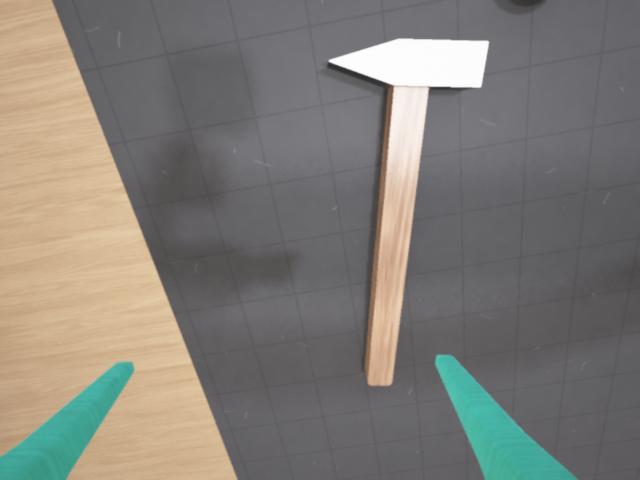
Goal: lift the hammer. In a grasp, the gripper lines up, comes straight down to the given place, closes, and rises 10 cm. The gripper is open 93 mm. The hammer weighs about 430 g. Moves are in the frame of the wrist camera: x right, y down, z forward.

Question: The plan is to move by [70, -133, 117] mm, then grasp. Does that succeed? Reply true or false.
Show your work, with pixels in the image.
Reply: Open fingertips: [339, 99] and [477, 98]
Their height above the table: 14 mm
Way in: clear.
The fingers overlap it by 5 mm from their tips.
Width at the pads: 22 mm
Once gripped, the pads press on it head-on.
Weight: about 430 g
Center of mass: [411, 99], 3 mm horizontally from the middle of where it's gripped
The pads can hold that.
Answer: true
